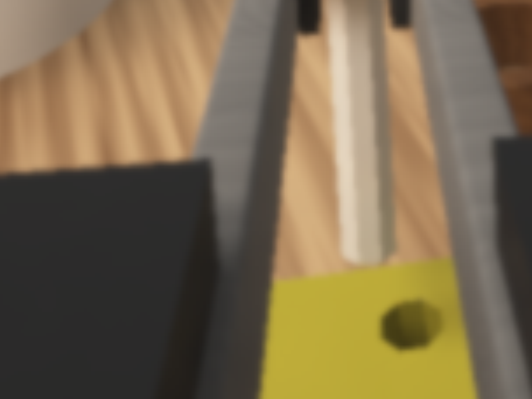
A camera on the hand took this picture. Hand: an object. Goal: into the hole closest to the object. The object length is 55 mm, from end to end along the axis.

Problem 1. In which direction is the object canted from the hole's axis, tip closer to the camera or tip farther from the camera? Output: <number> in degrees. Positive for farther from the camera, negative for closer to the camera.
-8.7
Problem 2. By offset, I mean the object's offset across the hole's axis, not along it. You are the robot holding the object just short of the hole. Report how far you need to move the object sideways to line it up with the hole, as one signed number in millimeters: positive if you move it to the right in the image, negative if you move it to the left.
+3.7 mm
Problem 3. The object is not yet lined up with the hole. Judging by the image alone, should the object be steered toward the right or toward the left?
Toward the right
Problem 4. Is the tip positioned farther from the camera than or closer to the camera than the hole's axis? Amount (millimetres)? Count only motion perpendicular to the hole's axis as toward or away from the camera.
2.0 mm farther
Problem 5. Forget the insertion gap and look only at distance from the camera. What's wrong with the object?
Too far from the camera.
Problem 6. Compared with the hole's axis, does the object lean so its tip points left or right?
left
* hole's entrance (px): (411,323)
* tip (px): (369,250)
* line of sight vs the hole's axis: 45.8°
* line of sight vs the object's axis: 58.0°
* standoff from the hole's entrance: 10.7 mm
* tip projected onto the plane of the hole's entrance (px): (380,317)
